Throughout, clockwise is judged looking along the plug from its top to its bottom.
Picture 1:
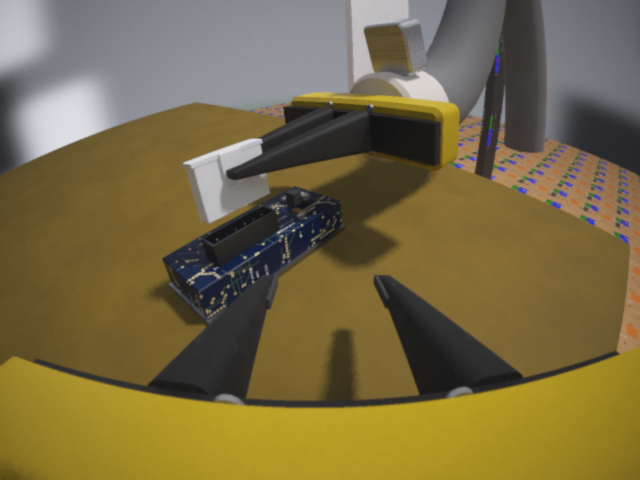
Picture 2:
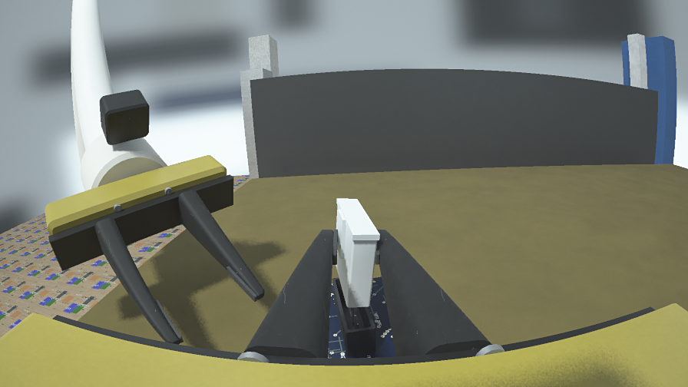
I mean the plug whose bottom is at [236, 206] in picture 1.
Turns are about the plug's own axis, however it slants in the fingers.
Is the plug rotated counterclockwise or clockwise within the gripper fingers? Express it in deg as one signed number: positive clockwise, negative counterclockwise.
-8
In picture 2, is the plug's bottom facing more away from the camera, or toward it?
away
